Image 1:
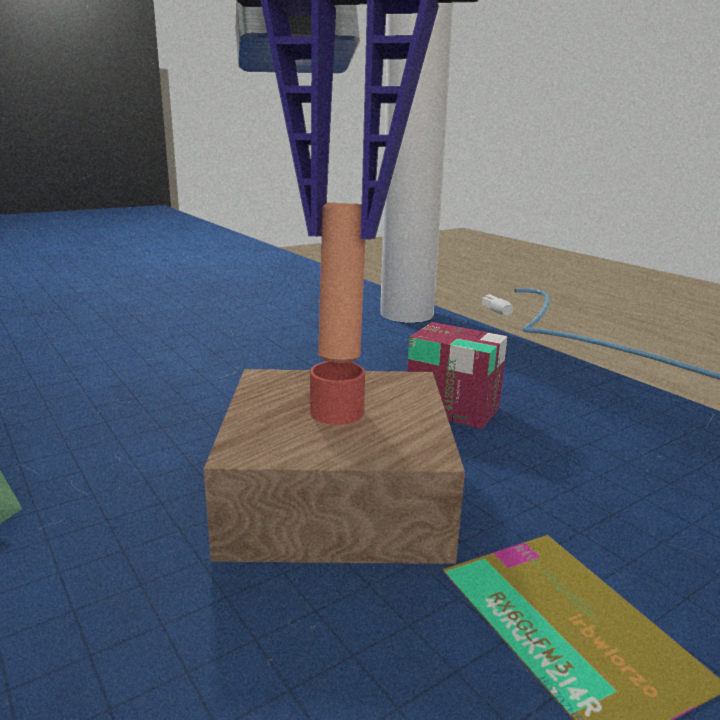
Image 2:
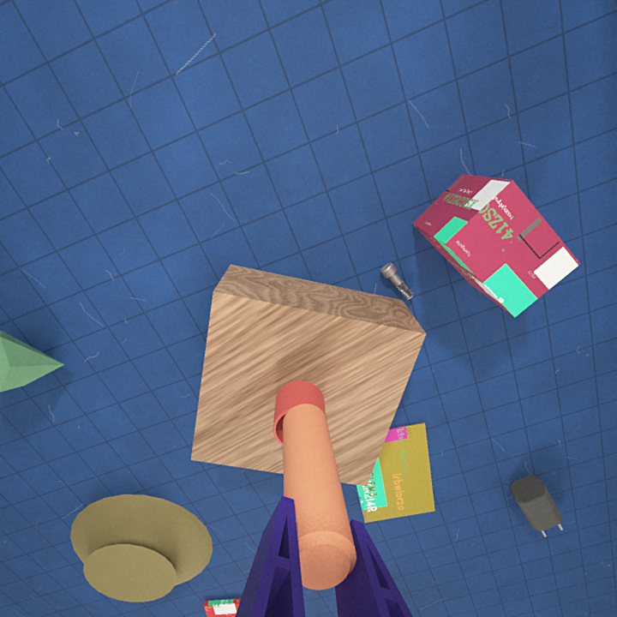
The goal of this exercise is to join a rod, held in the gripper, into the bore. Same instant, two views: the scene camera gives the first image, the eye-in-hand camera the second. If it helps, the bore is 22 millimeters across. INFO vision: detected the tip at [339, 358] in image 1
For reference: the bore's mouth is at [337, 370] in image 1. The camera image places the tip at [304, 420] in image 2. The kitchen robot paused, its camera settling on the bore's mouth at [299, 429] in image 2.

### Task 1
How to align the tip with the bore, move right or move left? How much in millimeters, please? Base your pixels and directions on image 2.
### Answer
left, 2.1 mm

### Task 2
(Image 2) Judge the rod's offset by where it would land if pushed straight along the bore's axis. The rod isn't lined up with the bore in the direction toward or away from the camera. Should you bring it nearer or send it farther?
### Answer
Farther

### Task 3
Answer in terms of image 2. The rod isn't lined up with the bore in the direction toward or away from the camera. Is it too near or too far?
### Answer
Too near

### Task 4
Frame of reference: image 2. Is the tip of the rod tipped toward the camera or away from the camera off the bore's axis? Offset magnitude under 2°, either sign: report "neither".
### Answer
away

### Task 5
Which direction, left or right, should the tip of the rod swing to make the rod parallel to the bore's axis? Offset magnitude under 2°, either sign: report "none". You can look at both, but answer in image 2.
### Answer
right

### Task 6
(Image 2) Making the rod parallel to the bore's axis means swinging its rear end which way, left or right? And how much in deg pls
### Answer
left, 3°

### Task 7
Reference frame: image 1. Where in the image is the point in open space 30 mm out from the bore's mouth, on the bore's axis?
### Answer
[338, 305]

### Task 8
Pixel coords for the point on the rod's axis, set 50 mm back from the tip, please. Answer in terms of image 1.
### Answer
[343, 246]

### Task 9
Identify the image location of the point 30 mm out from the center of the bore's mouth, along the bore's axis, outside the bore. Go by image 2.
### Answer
[299, 485]

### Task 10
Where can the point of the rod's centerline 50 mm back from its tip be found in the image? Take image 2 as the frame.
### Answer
[315, 511]

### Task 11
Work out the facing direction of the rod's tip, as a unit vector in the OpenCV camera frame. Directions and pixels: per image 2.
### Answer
[-0.07, -0.25, 0.96]

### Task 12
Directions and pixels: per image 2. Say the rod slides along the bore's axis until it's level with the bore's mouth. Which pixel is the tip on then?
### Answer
[304, 416]

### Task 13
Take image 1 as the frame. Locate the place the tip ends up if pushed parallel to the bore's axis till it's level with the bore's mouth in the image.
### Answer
[339, 364]

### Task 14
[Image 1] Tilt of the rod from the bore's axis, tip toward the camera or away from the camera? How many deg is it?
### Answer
toward, 8°
